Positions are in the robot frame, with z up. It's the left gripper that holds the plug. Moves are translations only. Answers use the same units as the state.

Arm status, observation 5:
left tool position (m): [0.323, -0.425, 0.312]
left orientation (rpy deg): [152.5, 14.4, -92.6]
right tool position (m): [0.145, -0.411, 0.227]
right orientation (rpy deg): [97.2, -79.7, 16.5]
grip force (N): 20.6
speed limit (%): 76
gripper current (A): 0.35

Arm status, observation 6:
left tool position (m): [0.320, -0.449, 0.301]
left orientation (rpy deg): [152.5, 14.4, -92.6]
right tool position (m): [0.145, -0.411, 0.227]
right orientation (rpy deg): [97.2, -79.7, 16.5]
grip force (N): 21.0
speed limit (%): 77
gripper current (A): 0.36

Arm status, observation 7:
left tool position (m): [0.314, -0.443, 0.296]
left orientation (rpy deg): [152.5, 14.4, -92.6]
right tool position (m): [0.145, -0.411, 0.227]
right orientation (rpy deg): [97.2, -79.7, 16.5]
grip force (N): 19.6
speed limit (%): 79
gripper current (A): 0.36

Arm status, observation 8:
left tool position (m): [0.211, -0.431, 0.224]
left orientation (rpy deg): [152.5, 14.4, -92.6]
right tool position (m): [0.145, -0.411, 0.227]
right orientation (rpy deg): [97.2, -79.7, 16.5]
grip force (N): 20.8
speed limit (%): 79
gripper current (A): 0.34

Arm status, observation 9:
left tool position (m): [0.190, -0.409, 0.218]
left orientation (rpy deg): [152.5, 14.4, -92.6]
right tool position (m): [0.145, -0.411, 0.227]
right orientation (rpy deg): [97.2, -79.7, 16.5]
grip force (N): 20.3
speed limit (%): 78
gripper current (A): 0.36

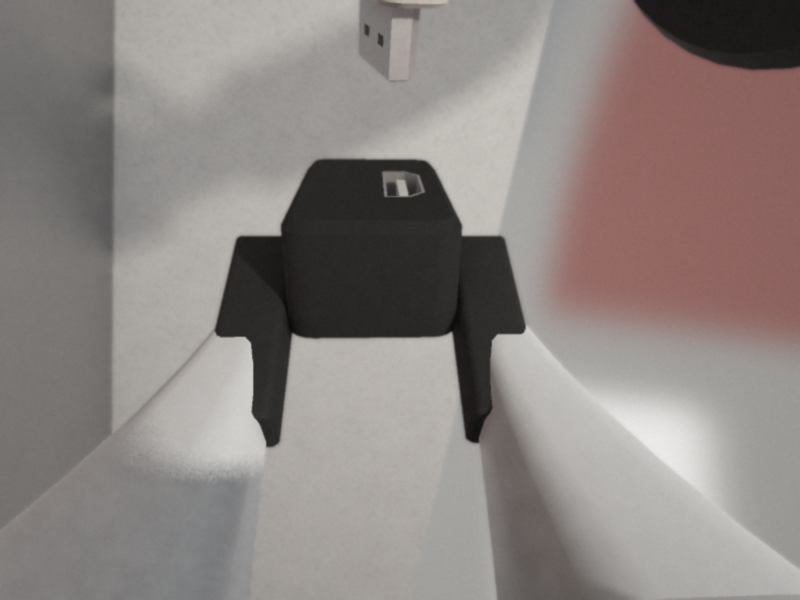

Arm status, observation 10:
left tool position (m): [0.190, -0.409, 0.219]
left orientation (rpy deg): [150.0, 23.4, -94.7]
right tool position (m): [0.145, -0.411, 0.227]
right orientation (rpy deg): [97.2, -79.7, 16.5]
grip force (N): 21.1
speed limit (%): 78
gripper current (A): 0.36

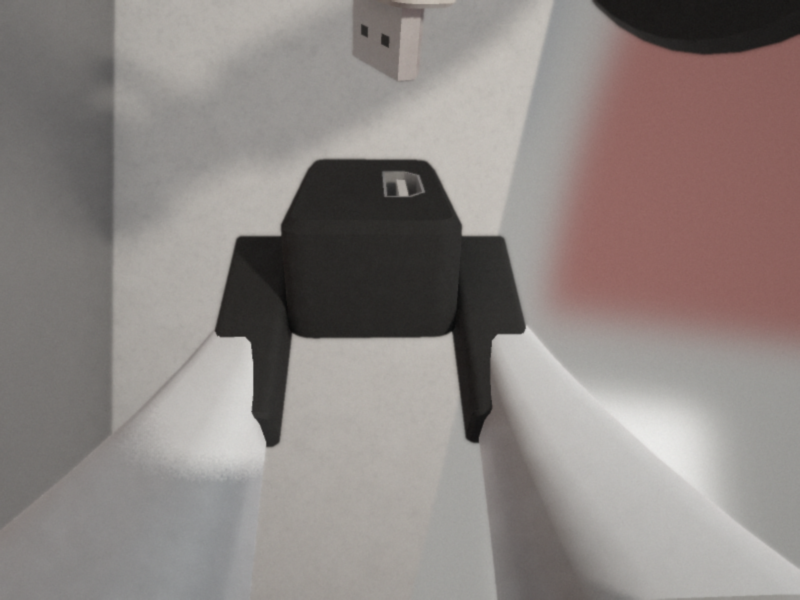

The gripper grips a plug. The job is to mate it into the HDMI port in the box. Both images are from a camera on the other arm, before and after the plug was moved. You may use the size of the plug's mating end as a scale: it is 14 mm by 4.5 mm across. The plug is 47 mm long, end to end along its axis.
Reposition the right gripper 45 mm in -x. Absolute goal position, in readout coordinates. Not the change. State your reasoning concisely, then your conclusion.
Now at [0.145, -0.411, 0.227]
Move by [-0.045, 0.000, 0.000]
x: 0.145 - 0.045 = 0.100
y: -0.411 + 0.000 = -0.411
z: 0.227 + 0.000 = 0.227
=> [0.100, -0.411, 0.227]
